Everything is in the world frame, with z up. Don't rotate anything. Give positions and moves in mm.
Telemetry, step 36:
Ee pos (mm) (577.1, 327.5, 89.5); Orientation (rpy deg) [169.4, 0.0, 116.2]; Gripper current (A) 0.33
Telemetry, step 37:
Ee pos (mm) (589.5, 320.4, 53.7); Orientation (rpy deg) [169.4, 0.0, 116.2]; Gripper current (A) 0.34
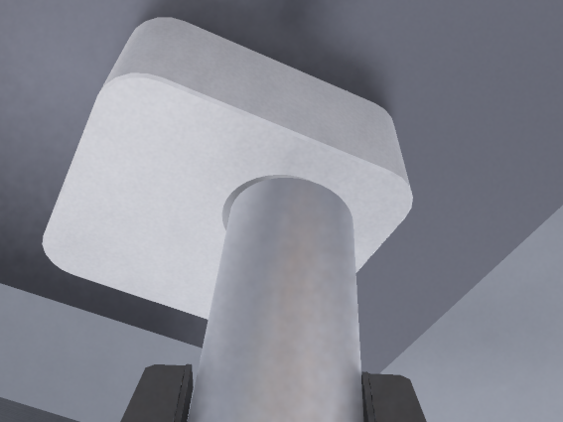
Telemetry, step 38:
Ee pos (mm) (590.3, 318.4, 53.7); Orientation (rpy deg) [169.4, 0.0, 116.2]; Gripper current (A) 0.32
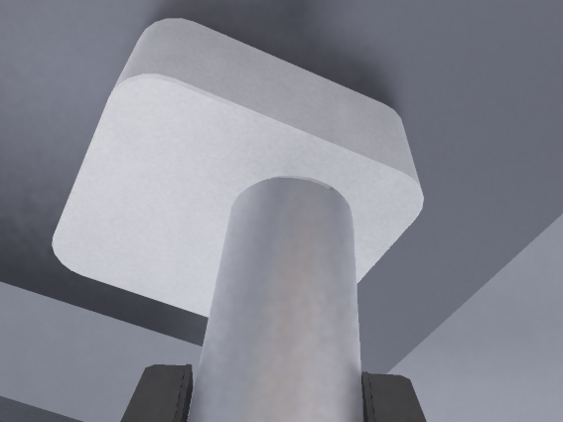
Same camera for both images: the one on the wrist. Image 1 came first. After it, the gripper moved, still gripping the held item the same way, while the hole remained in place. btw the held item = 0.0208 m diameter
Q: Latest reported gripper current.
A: 0.32 A
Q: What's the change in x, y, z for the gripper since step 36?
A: (13.2, -9.1, -35.8)
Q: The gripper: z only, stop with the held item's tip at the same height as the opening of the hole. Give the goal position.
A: (590.3, 318.4, 39.9)
